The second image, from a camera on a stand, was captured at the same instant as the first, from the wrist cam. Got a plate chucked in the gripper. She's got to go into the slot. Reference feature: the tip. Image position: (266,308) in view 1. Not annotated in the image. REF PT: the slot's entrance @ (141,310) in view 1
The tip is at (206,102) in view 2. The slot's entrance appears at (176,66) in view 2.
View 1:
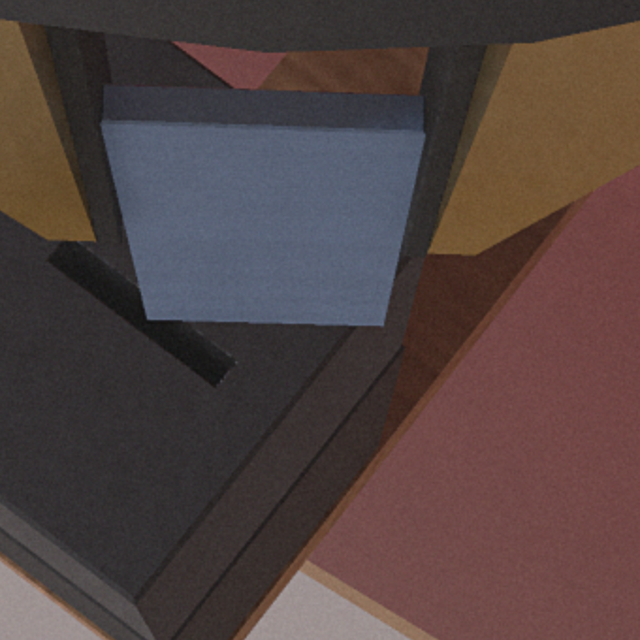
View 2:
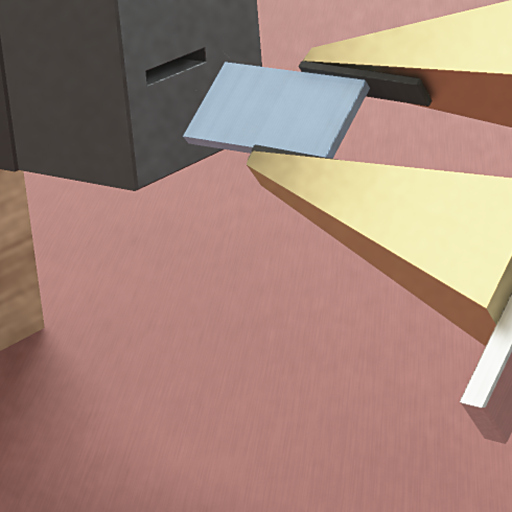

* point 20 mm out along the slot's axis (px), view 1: (125,243)
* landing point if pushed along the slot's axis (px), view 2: (138,92)
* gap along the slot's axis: 22.1 mm
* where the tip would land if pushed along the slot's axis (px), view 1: (266,374)

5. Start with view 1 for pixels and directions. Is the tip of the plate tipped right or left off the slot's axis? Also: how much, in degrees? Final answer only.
0.0°

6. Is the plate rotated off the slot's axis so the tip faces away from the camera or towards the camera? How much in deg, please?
0.0°
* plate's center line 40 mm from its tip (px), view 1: (264,124)
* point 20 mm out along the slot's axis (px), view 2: (237,74)
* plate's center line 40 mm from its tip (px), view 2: (338,121)
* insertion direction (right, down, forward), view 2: [-0.83, -0.17, 0.54]

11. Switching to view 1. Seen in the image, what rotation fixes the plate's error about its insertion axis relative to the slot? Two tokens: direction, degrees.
clockwise 36.5

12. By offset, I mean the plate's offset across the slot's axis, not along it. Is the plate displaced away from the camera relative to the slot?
No

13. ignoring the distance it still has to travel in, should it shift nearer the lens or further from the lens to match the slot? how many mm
further from the lens, 9.2 mm
